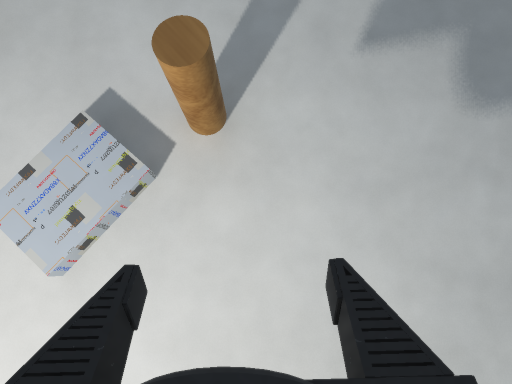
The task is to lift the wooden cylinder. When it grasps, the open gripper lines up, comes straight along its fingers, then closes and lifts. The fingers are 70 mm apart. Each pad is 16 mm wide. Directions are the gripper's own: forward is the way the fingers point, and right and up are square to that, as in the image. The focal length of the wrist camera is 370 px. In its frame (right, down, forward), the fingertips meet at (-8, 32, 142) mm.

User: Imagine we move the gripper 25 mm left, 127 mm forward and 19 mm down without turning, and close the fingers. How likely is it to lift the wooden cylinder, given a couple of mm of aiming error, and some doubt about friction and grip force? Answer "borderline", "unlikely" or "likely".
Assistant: unlikely

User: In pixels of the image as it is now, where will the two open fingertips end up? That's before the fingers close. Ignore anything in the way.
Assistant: (155, 150) and (257, 147)

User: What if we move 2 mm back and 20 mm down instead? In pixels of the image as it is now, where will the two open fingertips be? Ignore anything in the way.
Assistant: (152, 313) and (323, 308)
